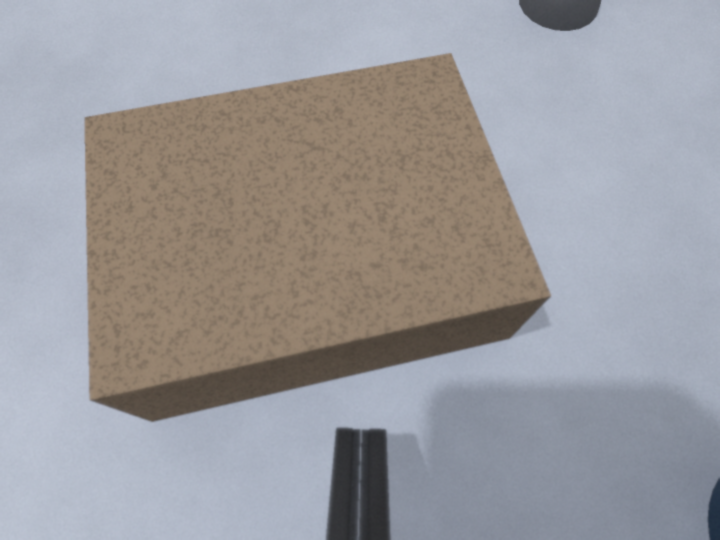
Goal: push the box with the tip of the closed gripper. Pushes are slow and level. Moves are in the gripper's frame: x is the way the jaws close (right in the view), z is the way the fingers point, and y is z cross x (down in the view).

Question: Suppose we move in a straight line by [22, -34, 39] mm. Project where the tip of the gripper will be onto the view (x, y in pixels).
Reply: [450, 244]

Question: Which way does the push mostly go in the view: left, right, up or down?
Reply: up

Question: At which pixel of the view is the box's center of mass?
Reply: [305, 232]

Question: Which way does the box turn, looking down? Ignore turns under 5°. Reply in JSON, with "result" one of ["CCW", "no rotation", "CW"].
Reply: {"result": "CCW"}
